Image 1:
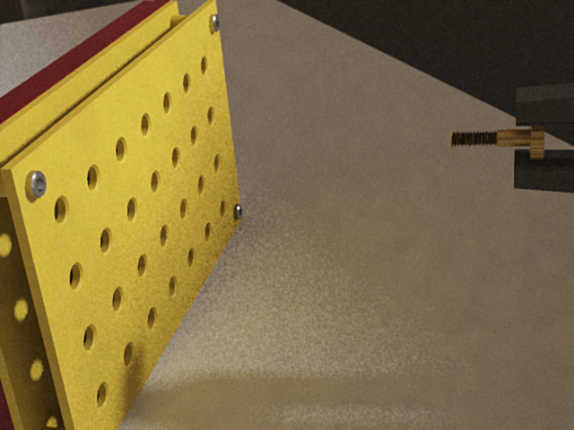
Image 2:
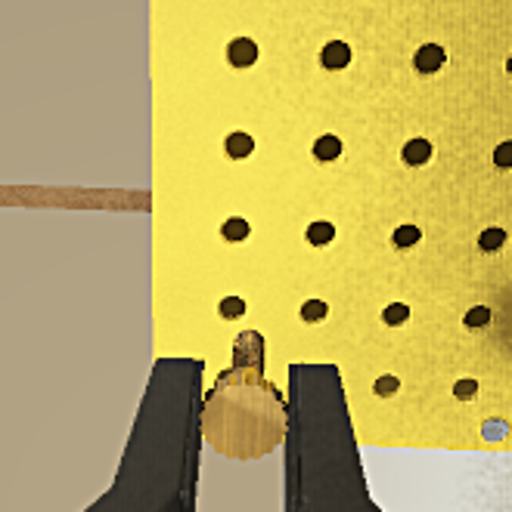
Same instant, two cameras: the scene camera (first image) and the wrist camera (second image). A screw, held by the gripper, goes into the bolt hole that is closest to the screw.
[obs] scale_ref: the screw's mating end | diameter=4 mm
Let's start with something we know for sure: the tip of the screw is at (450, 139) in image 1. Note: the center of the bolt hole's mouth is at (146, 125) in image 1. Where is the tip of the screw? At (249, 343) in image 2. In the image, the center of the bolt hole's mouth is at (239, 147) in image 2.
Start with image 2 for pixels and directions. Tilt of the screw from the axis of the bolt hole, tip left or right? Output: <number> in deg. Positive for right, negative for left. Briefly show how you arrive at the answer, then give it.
Tip at (249, 343)
10 mm back along its center line: (246, 380)
If it were straight, that would be at (247, 383)
The difference has a component of 1.3 px left
At about 8.72 px/mm, that's 1.3 / 8.72 = 0.1 mm
Its rear end leans asin(0.1 / 10) = 1° that way, so its tip points right
=> +1
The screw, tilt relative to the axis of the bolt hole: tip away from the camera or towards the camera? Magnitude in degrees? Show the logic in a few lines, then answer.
If it were straight, the screw would be seen about 28° from end-on
It's seen about 26° from end-on
Its rear end leans 28 - 26 = 2° towards the camera, so its tip points away from the camera
=> 2° away
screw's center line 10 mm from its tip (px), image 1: (496, 138)
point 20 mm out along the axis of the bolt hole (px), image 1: (225, 125)
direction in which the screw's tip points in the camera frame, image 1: [-0.98, 0.00, 0.22]
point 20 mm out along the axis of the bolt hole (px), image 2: (236, 190)
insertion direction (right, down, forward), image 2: [0.05, -0.60, 0.80]
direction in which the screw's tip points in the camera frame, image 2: [0.07, -0.57, 0.82]
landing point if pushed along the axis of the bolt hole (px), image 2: (258, 144)
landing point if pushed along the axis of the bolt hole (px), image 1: (149, 137)
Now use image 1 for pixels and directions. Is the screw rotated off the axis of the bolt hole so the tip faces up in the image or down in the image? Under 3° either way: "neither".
neither
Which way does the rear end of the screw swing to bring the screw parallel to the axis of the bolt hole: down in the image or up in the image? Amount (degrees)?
2° down
